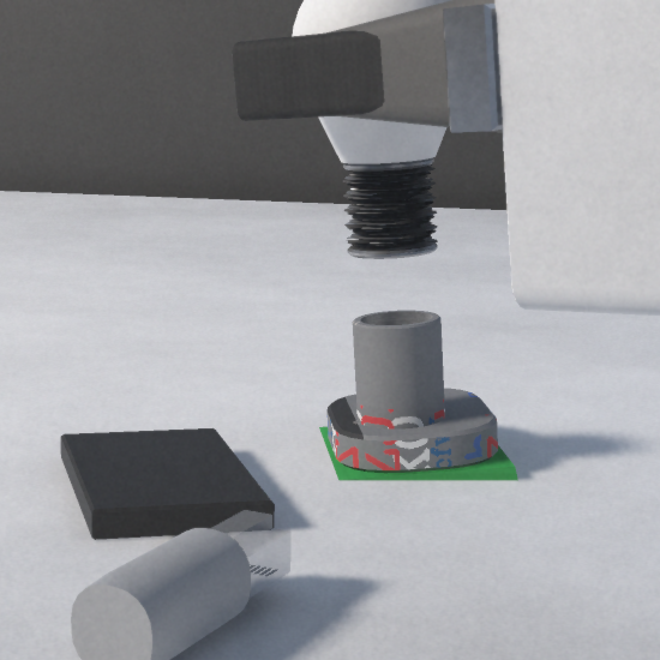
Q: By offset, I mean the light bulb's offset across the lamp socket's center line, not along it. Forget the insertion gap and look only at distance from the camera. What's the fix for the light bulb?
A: Move it away from the camera.
